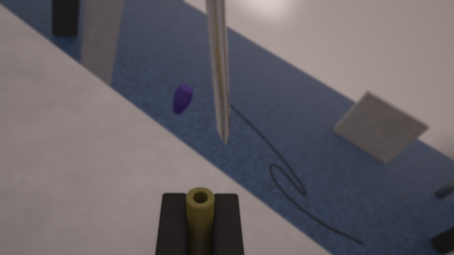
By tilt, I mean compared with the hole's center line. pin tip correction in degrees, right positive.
-7
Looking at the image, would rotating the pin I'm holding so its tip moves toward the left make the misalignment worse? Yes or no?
No
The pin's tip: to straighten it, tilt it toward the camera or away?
Toward, by 5°.
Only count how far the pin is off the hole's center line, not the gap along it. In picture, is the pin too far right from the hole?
Yes
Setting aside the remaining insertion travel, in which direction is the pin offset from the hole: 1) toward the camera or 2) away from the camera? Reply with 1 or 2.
1
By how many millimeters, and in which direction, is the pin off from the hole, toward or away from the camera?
6.2 mm toward the camera
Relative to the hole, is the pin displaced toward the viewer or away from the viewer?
Toward the viewer
